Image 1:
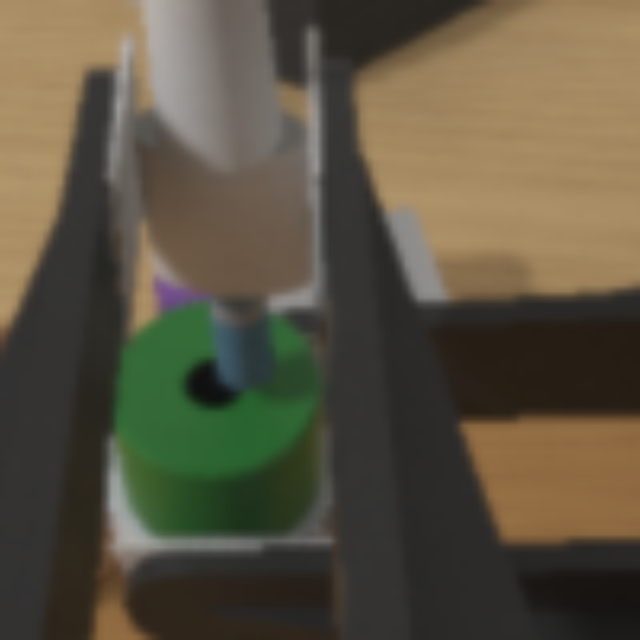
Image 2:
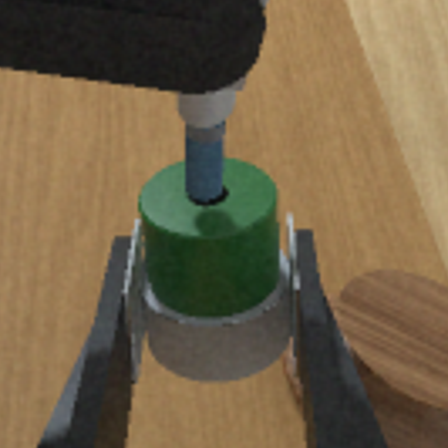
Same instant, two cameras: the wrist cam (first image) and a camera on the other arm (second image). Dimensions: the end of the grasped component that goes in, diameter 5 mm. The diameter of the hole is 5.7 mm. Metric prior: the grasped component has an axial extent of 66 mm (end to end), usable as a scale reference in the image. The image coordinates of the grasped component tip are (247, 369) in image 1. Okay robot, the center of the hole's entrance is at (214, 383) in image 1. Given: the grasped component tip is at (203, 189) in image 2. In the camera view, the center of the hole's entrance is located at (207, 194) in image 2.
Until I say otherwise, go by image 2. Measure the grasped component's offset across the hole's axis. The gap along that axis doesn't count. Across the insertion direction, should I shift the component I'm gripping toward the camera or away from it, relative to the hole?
I should shift it away from the camera.
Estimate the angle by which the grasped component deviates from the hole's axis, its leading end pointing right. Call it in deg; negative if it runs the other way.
-6
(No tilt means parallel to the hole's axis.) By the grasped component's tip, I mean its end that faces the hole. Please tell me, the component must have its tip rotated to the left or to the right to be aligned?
To the right.
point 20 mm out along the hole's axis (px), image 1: (201, 242)
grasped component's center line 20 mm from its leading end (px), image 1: (228, 206)
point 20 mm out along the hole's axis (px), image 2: (196, 61)
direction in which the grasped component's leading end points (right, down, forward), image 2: [-0.07, 0.80, 0.60]
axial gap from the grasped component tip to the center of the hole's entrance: 2.9 mm
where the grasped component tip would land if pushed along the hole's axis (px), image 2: (204, 207)
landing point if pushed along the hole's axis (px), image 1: (248, 388)
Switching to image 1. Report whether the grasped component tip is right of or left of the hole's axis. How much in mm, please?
3.0 mm right
